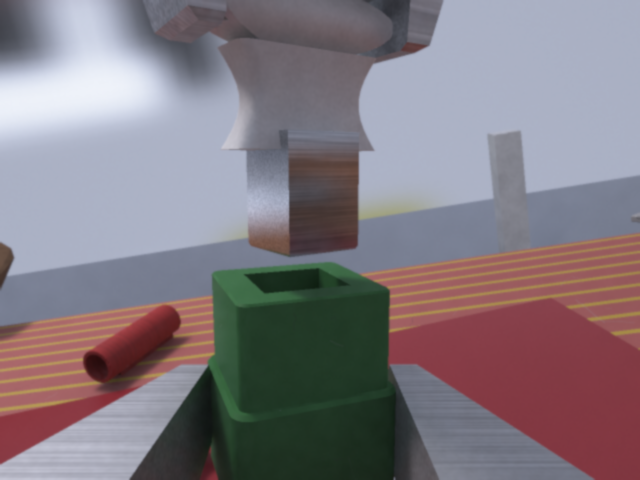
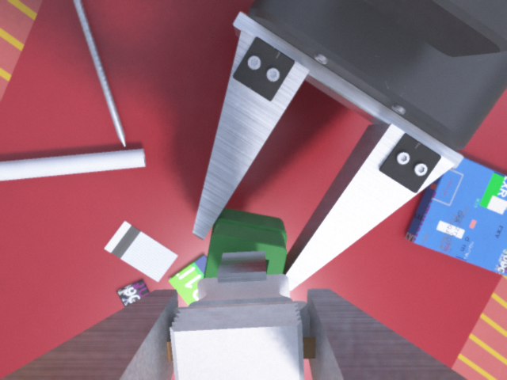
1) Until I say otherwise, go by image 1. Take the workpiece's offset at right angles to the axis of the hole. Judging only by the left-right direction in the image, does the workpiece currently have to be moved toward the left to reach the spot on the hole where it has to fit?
Yes

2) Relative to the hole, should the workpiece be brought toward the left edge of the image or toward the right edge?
It should be brought toward the left edge.

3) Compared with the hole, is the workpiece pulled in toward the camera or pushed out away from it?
Pulled in
